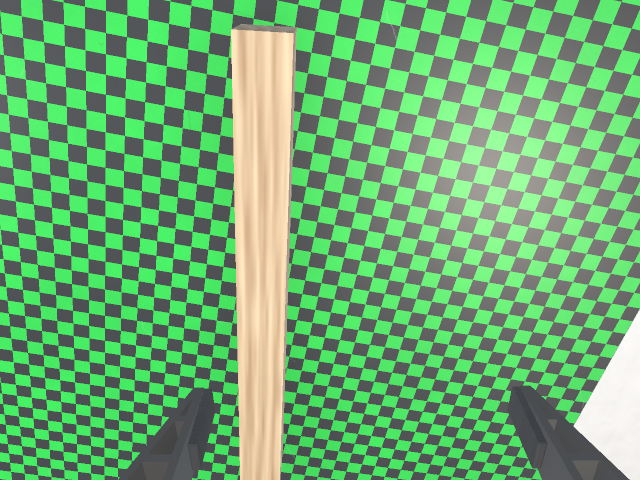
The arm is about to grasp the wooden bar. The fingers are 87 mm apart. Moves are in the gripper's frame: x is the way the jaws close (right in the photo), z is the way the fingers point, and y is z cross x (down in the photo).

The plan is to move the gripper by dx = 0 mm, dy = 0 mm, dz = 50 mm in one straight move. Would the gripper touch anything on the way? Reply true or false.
false

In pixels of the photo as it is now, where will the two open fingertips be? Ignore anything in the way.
[238, 304] and [466, 302]

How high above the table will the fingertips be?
52 mm

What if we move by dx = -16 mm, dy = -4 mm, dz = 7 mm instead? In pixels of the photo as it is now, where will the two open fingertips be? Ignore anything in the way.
[163, 372] and [449, 370]

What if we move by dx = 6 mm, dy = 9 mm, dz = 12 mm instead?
[243, 394] and [512, 393]
